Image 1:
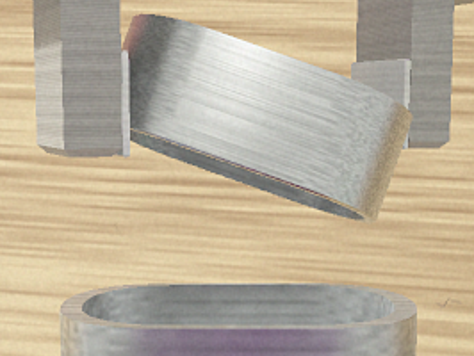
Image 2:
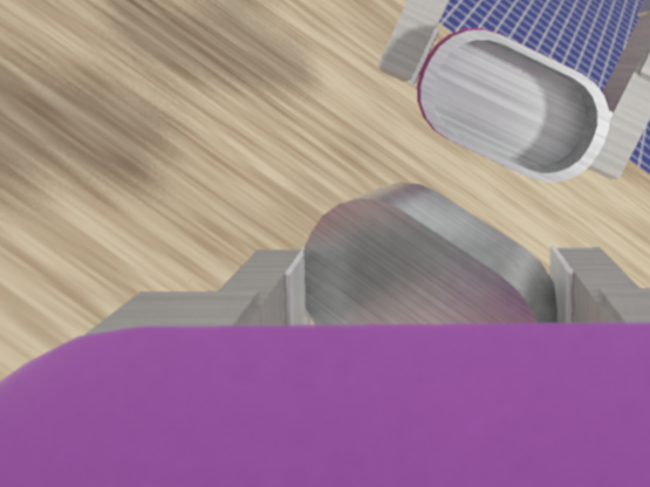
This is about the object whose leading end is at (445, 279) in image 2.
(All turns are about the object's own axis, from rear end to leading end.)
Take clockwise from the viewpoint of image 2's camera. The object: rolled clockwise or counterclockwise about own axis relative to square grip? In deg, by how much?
clockwise, 28°

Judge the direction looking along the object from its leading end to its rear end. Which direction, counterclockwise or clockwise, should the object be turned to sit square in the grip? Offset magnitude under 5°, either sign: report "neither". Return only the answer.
clockwise
